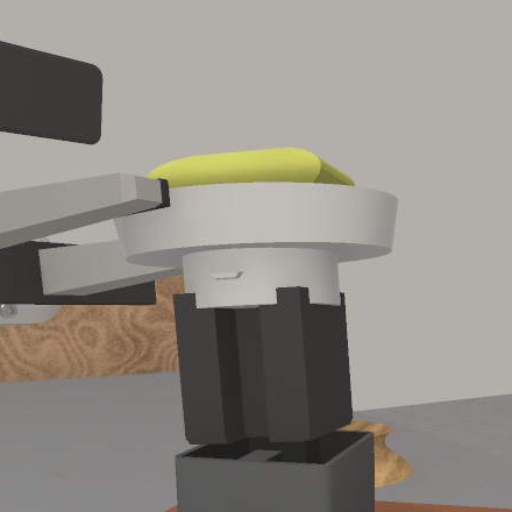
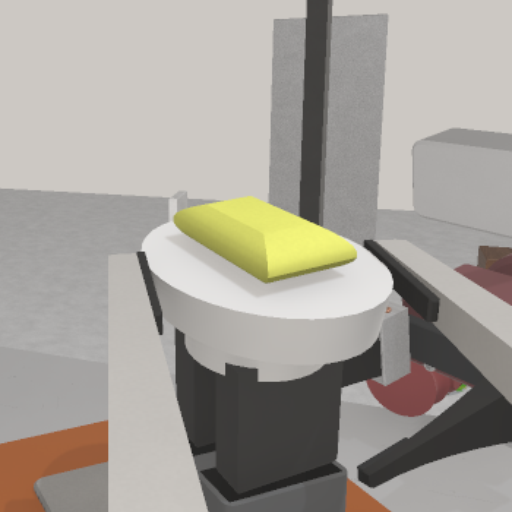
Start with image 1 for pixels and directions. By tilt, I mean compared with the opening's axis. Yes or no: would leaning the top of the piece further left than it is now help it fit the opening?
no
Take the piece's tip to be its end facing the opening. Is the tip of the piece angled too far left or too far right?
Too far right
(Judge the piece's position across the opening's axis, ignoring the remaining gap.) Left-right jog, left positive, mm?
-1.3 mm
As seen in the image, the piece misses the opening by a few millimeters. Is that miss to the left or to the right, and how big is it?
To the left, 1.3 mm
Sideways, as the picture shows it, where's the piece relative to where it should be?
Too far left
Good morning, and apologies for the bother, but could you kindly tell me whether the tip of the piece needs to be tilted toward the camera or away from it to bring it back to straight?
Away
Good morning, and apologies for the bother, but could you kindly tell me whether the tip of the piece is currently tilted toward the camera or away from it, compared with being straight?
Toward
